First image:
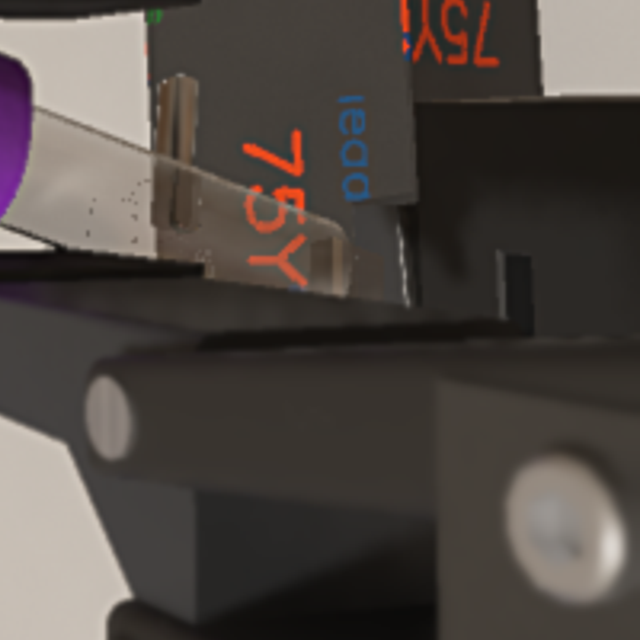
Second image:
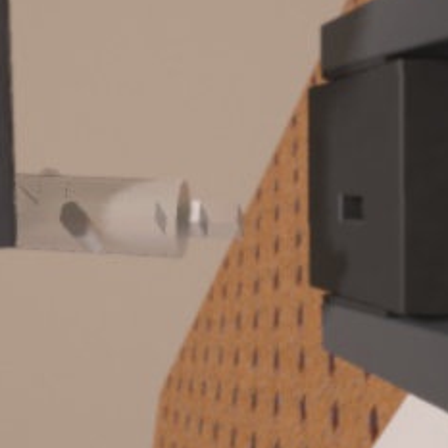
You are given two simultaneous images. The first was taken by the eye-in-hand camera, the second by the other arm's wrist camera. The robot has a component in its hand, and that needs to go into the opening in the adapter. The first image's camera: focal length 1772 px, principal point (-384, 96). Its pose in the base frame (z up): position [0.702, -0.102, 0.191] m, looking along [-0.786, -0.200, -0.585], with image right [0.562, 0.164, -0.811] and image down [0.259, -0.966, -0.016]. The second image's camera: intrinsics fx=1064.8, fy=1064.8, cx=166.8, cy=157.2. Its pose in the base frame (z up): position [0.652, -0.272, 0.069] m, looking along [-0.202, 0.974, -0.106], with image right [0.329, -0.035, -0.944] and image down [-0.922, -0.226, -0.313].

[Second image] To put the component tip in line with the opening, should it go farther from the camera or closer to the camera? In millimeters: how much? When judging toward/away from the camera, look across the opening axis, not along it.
closer, 1 mm
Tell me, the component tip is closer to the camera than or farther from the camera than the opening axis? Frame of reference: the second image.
farther
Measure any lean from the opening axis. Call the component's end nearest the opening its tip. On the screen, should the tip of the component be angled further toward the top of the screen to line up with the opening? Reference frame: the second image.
Yes
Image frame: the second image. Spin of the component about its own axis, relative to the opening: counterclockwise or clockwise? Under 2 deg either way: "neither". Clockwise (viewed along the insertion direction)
counterclockwise
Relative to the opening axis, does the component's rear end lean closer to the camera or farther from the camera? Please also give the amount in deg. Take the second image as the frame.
farther, 21 deg
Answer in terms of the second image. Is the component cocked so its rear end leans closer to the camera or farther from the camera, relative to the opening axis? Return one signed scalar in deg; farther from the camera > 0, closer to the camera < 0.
21
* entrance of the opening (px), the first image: (515, 300)
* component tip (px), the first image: (372, 300)
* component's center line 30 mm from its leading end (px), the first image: (103, 198)
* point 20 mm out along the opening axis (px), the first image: (333, 318)
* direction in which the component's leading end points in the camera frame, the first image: [0.89, 0.32, 0.32]
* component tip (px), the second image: (241, 221)
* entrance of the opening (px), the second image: (350, 208)
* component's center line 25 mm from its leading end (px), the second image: (54, 213)
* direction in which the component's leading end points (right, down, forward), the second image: [0.98, 0.03, -0.19]
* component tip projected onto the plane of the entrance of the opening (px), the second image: (347, 221)
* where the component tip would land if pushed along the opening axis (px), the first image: (500, 288)
